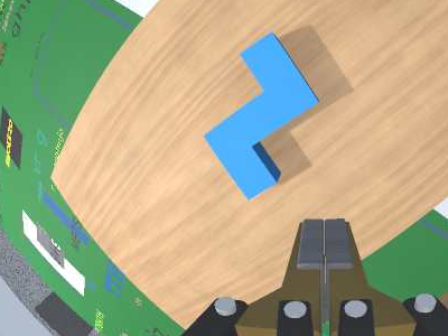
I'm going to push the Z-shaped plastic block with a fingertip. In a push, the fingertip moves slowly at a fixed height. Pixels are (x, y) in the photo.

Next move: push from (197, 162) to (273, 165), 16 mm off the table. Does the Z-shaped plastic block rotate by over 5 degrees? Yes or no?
Yes
